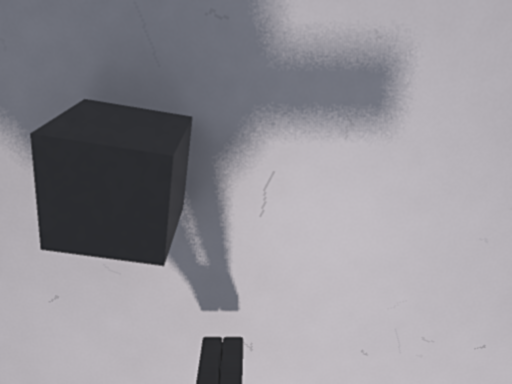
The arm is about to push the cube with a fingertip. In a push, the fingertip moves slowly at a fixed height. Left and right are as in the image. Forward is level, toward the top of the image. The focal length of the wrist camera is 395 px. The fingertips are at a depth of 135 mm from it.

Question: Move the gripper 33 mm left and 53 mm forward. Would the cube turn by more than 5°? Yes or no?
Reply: Yes

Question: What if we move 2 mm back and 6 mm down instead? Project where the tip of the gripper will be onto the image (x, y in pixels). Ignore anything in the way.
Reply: [224, 332]

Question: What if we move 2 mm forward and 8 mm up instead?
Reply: [221, 360]

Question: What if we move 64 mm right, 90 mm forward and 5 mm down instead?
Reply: [465, 67]
